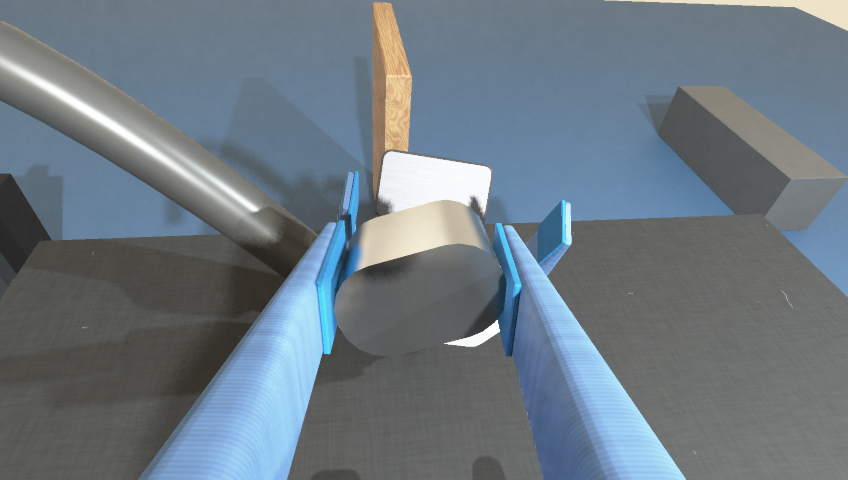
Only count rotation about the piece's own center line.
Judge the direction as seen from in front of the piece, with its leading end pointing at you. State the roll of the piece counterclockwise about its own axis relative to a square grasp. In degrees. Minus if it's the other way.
-17
